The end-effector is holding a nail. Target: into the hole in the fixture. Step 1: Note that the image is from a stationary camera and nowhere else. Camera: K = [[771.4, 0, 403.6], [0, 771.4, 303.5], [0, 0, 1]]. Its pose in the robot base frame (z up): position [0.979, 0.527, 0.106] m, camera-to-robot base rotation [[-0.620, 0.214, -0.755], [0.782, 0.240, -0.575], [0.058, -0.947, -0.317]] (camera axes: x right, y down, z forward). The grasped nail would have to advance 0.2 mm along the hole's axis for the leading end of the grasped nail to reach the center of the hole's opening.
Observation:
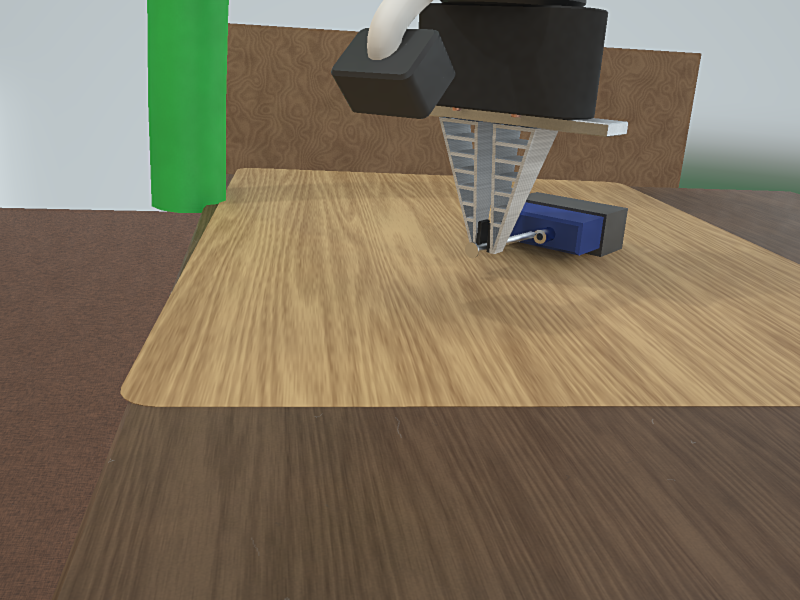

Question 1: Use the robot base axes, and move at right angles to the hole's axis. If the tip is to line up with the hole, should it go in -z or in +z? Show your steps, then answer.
Move down in the image ≈ 2.4 mm, along [0.00, 0.43, -0.90]
Move away from the camera ≈ -1.3 mm, along [0.00, -0.90, -0.43]
z: 2.4 × -0.9 + -1.3 × -0.43 = -1.6 mm
So: -z
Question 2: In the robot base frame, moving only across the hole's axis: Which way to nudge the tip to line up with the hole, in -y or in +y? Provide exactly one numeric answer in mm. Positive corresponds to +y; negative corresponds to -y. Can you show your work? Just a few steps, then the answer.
Move down in the image ≈ 2.4 mm, along [0.00, 0.43, -0.90]
Move away from the camera ≈ -1.3 mm, along [0.00, -0.90, -0.43]
y: 2.4 × 0.43 + -1.3 × -0.9 = 2.2 mm
So: 2.2
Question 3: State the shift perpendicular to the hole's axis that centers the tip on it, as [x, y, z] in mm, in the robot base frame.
[0.0, 2.2, -1.6]
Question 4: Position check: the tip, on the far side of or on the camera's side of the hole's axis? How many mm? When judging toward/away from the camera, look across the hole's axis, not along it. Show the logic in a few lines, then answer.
Tip at (536, 233), hole at (539, 236)
Gap along the axis ≈ 0.2 mm
Pushed straight in, it lands at (536, 233)
Its miss has a component of 2.0 px away from the camera
Scale that way ≈ 1.51 px/mm
Offset = 2.0 / 1.51 = 1.3 mm
So: 1.3 mm to the far side
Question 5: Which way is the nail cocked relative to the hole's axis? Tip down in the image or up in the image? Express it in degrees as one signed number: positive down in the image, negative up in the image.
1
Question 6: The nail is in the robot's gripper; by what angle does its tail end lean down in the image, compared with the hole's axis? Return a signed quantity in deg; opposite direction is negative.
-1
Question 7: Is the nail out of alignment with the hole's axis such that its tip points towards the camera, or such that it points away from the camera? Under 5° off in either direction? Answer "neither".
neither
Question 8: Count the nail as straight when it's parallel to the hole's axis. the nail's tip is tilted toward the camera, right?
yes
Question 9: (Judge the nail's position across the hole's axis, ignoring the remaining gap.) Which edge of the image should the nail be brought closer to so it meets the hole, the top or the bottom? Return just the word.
bottom
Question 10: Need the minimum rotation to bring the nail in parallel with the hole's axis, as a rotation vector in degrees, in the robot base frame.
[0, 0, 3]
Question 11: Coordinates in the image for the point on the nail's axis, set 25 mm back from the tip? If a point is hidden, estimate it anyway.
(512, 239)
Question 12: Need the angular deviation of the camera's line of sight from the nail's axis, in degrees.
33
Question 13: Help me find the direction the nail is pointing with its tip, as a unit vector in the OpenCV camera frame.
[0.66, -0.20, 0.72]
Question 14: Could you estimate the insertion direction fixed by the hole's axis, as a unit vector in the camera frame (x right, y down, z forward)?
[0.62, -0.21, 0.75]
